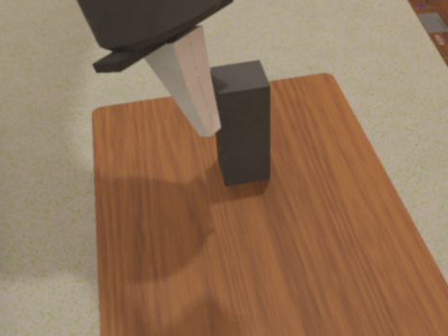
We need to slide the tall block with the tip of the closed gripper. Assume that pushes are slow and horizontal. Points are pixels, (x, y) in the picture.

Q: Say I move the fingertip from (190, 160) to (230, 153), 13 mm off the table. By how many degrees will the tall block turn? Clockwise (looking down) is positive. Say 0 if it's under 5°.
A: 16
